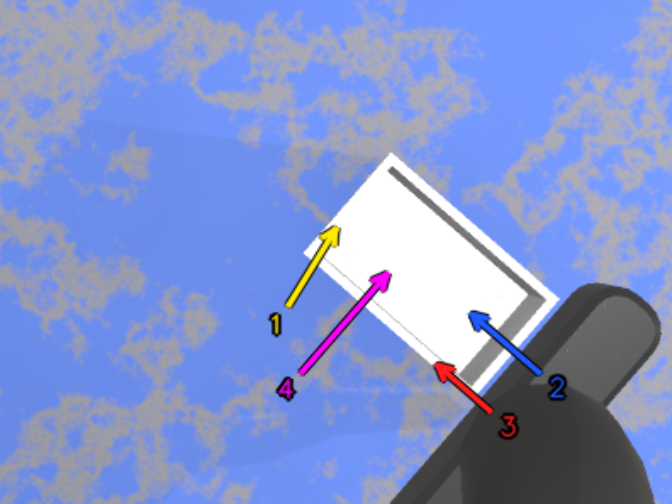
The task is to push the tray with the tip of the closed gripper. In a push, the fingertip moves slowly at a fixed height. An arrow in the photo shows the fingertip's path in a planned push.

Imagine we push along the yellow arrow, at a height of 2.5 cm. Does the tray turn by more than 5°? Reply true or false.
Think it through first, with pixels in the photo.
The push goes from [288, 305] to [335, 229].
In the photo, it goes mostly up.
The center of mass is at [425, 273].
The push's line passes left of the center of mass.
Pushing up, left of the center of mass, turns it clockwise.
Answer: true
